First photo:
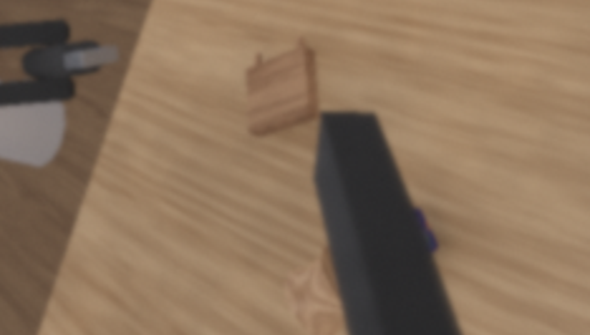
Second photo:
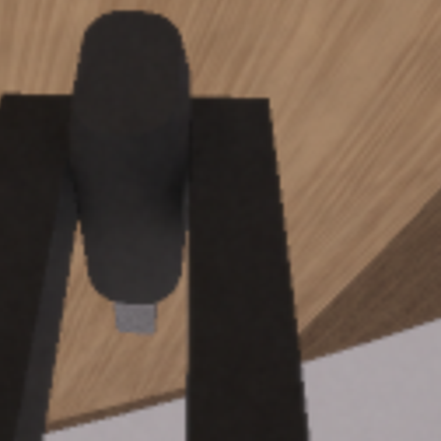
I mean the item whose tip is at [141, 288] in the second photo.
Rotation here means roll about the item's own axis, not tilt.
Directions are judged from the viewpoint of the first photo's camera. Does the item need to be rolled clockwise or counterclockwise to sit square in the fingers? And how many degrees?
Clockwise, 5°
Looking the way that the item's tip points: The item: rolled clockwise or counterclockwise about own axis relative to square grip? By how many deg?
Clockwise, 5°
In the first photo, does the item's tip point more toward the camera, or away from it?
Toward
